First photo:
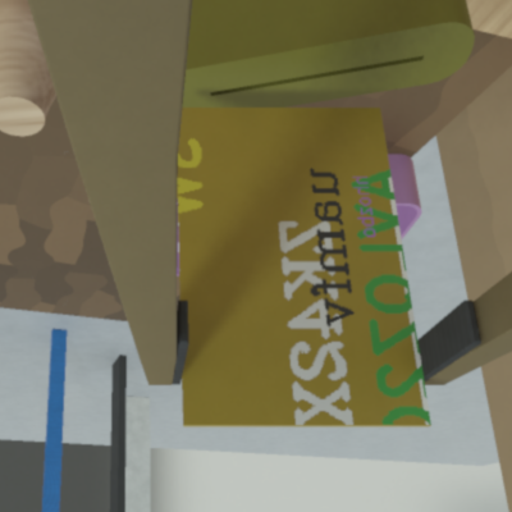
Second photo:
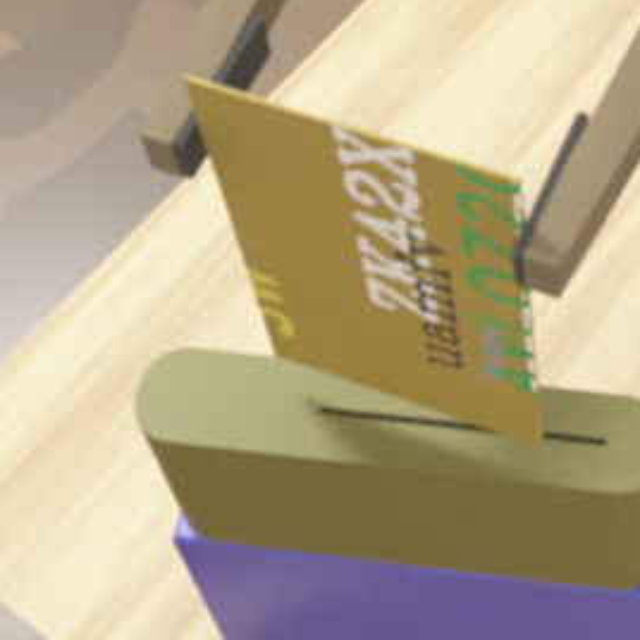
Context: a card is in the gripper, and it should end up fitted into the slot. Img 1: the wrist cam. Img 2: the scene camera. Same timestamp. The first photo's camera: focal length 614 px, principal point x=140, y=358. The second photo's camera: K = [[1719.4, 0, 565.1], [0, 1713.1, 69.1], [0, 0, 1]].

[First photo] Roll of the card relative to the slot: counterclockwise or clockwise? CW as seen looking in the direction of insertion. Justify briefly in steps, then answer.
Across its tip, its midline runs from x=180, y=108 to x=374, y=108
Matched to the slot, that would run from x=182, y=123 to x=379, y=91
So it's rolled about 13° clockwise
Answer: clockwise
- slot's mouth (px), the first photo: x=313, y=76
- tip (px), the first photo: x=277, y=108
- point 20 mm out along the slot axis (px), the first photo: x=320, y=138
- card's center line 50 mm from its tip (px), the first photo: x=293, y=278
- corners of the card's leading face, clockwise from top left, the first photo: x=180, y=106, x=374, y=106, x=373, y=109, x=180, y=109
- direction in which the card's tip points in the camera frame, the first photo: [0.00, -0.94, 0.33]
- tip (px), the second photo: x=406, y=398
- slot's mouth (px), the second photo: x=461, y=426
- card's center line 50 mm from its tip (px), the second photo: x=376, y=256
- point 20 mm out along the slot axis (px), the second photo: x=453, y=376
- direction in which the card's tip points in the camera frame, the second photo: [0.02, 0.61, 0.79]
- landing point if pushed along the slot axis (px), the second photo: x=410, y=419
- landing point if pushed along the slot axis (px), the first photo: x=275, y=82
